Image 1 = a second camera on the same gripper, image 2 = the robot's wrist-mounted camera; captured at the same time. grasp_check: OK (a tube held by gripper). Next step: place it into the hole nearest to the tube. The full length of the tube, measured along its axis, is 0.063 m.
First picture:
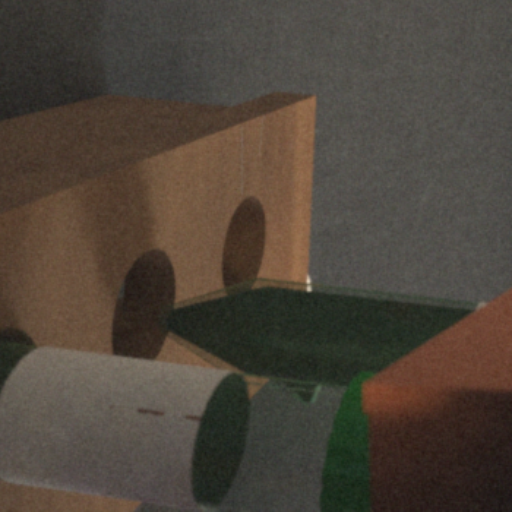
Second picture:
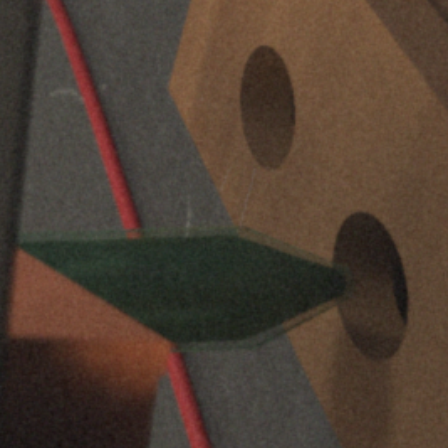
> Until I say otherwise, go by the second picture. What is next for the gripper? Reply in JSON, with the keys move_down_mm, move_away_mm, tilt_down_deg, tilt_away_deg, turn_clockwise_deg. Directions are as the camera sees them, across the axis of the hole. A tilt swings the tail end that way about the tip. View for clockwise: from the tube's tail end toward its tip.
{"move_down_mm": 0.3, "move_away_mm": 0.4, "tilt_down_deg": 0, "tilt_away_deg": 0, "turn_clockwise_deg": 0}
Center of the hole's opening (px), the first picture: [145, 311]
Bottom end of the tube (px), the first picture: [163, 319]
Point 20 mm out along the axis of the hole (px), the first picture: [342, 336]
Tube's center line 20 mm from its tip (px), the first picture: [362, 343]
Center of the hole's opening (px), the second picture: [368, 285]
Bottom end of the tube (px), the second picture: [348, 282]
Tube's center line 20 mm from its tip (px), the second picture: [119, 291]
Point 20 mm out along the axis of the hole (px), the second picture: [140, 293]
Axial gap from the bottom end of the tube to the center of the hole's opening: 2 mm
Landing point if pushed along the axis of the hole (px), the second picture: [369, 281]
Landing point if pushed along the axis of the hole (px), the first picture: [145, 316]
